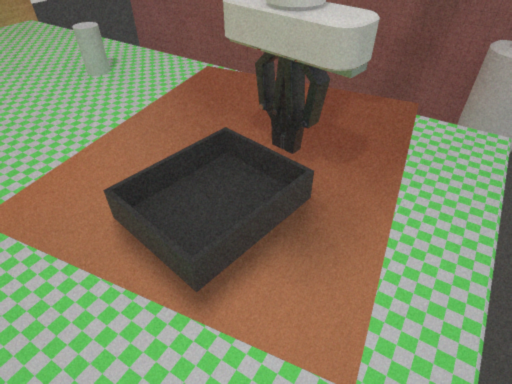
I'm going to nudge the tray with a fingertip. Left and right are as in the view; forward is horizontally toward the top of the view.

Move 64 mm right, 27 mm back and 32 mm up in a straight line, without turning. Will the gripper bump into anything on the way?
No.
